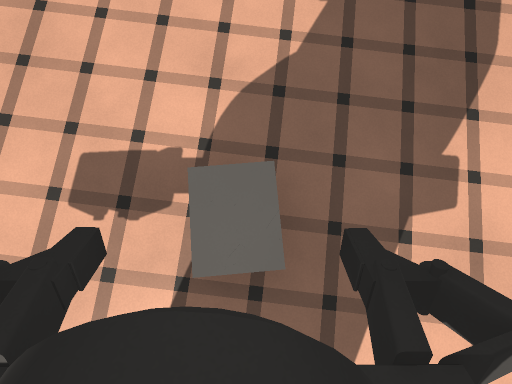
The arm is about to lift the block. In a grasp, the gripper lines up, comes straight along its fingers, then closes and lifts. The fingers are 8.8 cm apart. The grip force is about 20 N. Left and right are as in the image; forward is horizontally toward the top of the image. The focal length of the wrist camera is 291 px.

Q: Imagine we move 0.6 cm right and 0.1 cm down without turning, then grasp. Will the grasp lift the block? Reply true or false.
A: true

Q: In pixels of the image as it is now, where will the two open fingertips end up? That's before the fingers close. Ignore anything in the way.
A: (120, 240) and (355, 240)

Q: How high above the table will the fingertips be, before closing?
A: 1.7 cm

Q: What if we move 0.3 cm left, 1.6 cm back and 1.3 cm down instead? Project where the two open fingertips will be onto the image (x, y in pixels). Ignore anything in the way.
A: (107, 281) and (325, 281)

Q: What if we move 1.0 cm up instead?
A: (89, 239) and (350, 240)

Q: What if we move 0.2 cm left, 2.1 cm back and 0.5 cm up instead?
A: (84, 301) and (342, 301)
